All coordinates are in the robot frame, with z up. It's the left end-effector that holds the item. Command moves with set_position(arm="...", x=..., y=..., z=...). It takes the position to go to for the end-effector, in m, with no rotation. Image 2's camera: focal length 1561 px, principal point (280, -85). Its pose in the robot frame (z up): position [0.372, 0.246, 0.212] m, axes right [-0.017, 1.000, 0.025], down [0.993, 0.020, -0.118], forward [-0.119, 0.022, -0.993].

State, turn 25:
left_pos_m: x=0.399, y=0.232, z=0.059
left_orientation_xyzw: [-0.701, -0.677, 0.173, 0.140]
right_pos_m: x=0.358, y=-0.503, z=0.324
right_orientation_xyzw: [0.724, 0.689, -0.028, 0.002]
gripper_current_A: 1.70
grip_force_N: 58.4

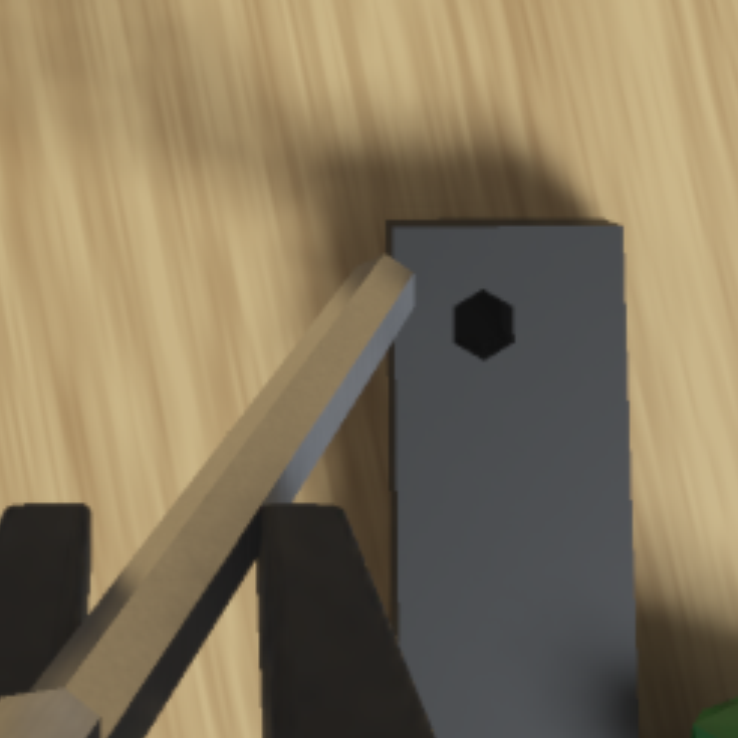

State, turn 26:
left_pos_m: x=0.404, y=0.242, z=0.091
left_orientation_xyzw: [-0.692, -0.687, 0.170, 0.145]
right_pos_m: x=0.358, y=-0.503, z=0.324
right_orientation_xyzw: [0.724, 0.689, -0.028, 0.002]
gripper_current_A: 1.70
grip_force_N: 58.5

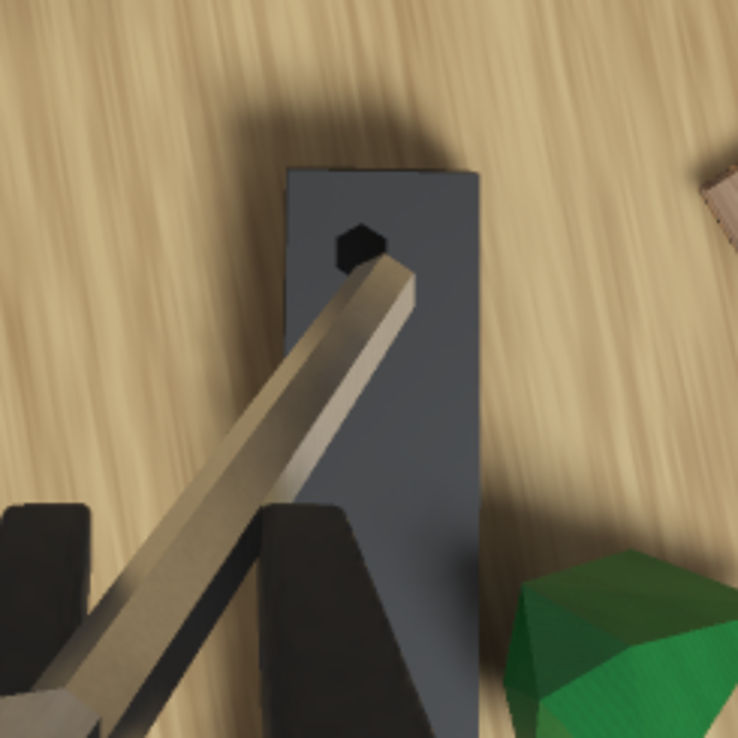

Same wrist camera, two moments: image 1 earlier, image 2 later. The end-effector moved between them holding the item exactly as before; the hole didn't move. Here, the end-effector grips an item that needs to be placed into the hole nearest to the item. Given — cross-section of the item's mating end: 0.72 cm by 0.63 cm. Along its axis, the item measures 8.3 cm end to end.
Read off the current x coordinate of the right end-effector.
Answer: 0.358 m
